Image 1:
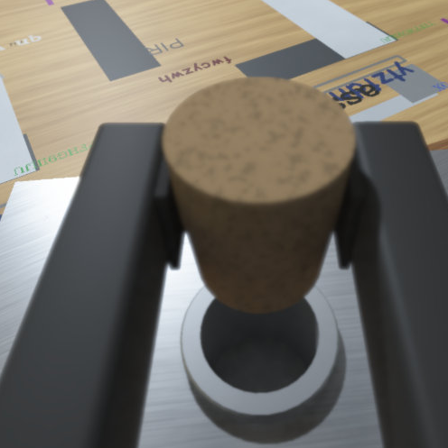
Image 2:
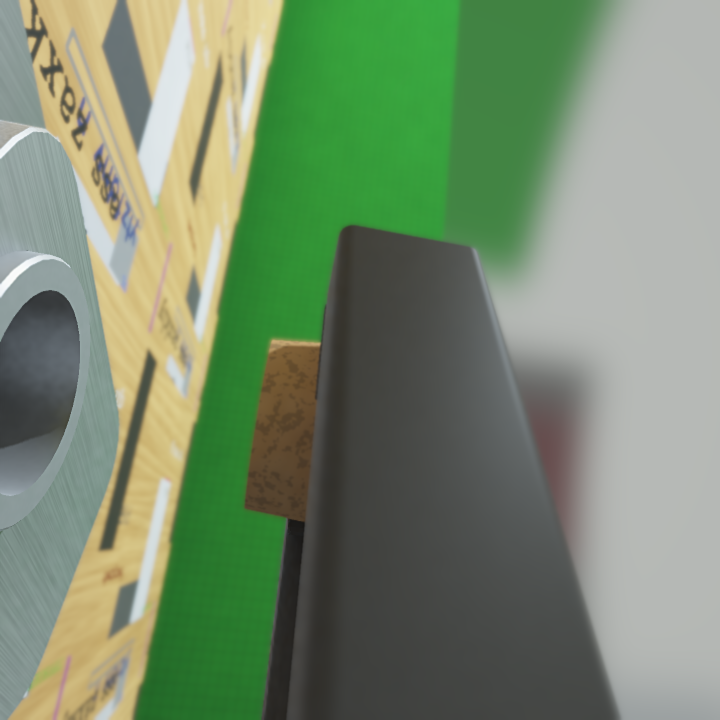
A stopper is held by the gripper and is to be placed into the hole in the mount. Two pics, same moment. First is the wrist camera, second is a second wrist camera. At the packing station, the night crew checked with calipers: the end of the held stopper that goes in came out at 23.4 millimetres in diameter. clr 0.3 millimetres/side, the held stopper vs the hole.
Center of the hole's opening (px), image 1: x=259, y=330
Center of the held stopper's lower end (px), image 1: x=259, y=254
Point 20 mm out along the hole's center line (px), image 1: x=259, y=273
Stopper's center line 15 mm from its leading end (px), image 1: x=259, y=194
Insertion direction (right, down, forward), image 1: [0.00, 0.77, 0.64]
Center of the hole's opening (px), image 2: x=38, y=391
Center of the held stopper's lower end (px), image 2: x=259, y=422
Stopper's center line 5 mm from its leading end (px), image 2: x=299, y=427
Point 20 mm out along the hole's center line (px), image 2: x=211, y=414
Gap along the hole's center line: 25.8 mm
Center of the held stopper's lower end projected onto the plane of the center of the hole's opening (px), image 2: x=38, y=392
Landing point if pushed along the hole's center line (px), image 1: x=259, y=330
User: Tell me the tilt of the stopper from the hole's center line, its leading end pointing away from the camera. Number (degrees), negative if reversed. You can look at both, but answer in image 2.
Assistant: 0
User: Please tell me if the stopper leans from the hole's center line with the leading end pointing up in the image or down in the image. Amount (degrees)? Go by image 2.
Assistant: 0 degrees
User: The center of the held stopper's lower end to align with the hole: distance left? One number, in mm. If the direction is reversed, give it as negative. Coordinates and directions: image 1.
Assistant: 0.0
